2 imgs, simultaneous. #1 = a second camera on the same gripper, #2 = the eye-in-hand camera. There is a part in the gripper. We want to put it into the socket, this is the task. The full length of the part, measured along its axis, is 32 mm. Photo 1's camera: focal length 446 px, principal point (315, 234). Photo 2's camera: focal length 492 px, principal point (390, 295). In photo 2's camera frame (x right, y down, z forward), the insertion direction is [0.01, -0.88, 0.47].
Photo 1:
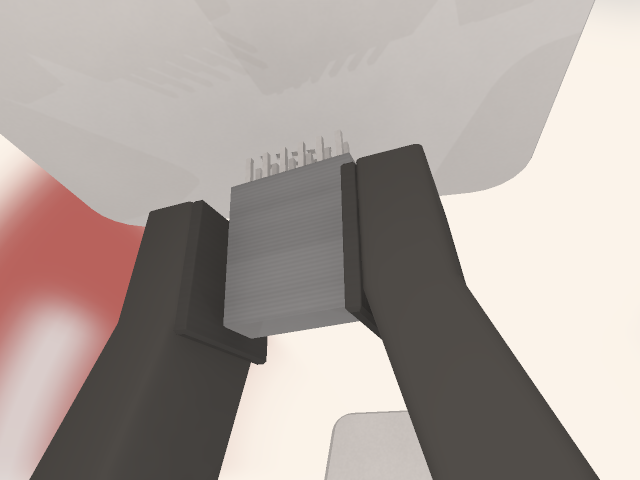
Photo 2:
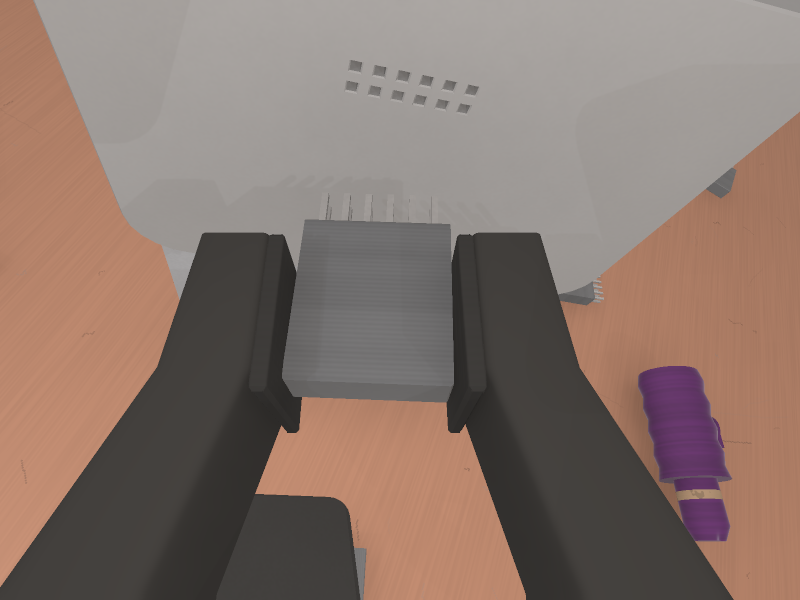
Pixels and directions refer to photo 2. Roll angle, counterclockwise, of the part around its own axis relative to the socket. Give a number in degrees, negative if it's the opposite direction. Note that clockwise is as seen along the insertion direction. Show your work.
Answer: Across its leading end, its midline runs from (323, 201) to (436, 205)
Matched to the socket, that would run from (323, 193) to (434, 212)
So it's rolled about 13° counterclockwise
Answer: 13

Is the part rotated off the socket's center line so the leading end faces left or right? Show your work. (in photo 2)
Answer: Leading end at (380, 203)
30 mm back along its center line: (369, 378)
If it were straight, that would be at (375, 379)
The difference has a component of 5.9 px left
At about 7.37 px/mm, that's 5.9 / 7.37 = 0.8 mm
Its rear end leans asin(0.8 / 30) = 2° that way, so its leading end points right
Answer: right

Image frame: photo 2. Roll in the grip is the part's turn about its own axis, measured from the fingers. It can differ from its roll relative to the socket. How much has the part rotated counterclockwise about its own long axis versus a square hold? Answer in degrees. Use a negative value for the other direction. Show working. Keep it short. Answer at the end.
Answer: Across its leading end, its midline runs from (323, 201) to (436, 205)
Square in the fingers, that would run from (323, 201) to (436, 205)
So it's rolled about 0°
Answer: 0

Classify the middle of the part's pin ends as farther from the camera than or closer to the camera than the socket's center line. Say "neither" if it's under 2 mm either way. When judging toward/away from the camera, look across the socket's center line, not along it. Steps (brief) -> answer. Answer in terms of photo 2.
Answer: Photo 2: leading end at (380, 203), socket at (412, 89)
Photo 1: leading end at (296, 151), socket at (305, 158)
Let g be the gap along the axis, d the offset away from photo 2's camera, and s the offset to the right in photo 2
s ≈ -4.8 mm
In photo 2 it looks 17.1 mm out along the axis: 0.64 g + 0.77 d + 0.04 s = 17.1
In photo 1 it looks -1.1 mm out along the axis: 0.79 g - 0.55 d + 0.25 s = -1.1
Solving: g = 10.0 mm, d = 14.2 mm
Answer: farther

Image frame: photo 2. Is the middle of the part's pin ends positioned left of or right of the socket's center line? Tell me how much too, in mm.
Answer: 4.8 mm left
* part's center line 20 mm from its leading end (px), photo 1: (299, 251)
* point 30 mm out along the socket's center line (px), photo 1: (305, 285)
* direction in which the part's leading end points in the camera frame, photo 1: [-0.04, -0.88, 0.47]
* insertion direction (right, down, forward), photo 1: [-0.01, -0.89, 0.46]
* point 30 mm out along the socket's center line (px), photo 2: (414, 262)
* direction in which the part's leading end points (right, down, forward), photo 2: [0.04, -0.88, 0.47]
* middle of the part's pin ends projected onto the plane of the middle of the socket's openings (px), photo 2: (381, 157)
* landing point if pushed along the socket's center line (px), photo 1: (296, 110)

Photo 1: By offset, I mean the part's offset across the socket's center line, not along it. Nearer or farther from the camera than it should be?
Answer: nearer

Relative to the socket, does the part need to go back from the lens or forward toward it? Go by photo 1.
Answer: Back from the lens, 14.9 mm.
